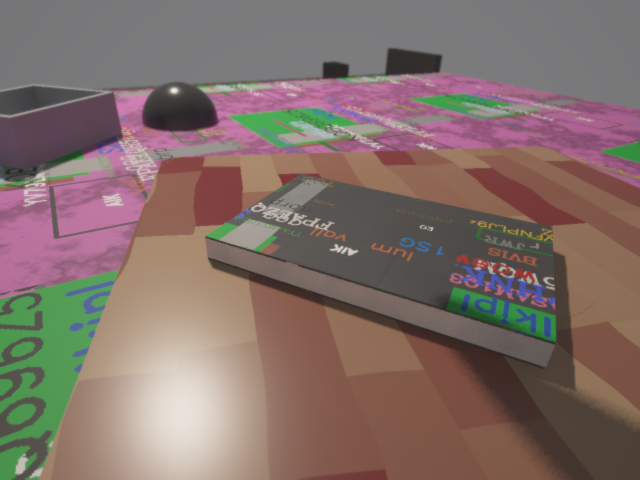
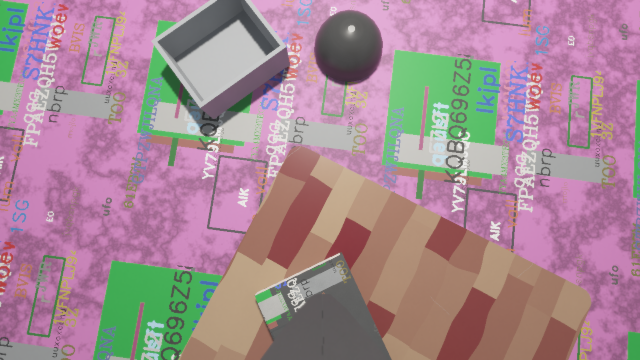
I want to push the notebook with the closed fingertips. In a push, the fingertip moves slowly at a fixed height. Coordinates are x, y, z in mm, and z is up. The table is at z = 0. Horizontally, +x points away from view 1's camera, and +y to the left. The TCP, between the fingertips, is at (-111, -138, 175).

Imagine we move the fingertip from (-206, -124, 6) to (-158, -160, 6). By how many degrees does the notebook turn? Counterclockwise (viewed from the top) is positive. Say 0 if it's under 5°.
-24
